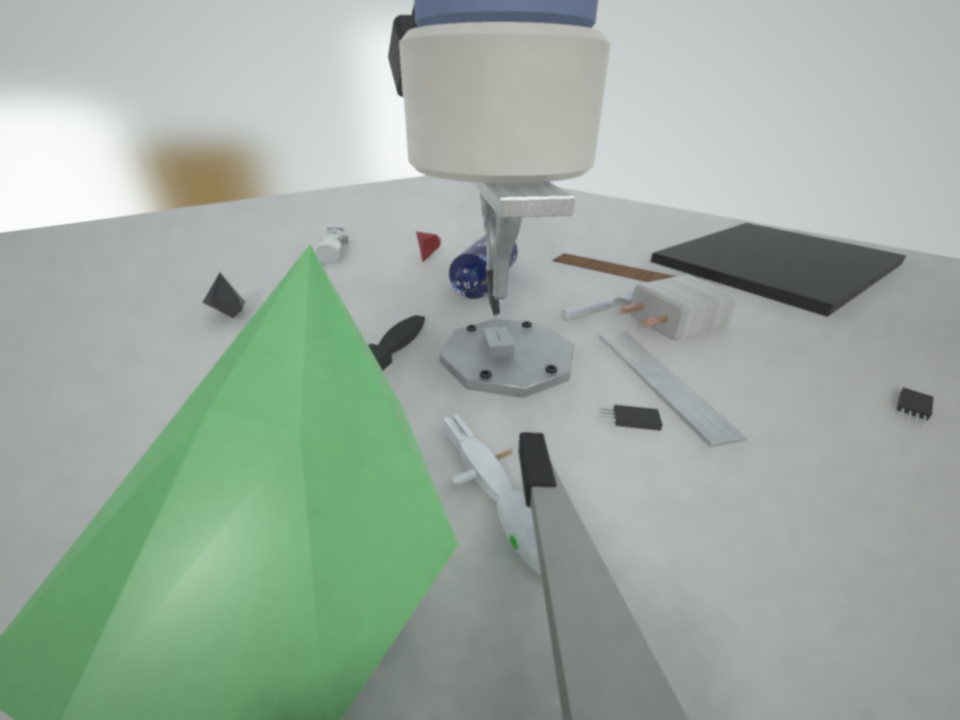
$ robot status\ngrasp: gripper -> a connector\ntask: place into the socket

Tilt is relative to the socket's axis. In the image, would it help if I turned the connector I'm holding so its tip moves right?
No

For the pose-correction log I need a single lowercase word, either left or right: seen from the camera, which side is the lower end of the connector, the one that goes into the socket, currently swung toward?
right

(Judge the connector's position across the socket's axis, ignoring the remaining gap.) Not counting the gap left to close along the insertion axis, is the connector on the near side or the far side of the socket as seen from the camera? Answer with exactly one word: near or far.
near

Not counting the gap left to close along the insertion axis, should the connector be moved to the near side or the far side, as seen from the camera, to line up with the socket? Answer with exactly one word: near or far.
far

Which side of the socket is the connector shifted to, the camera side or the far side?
The camera side, 2 mm.

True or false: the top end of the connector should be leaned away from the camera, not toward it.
True

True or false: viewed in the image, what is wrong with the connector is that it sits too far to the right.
False

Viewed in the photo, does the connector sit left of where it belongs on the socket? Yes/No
Yes
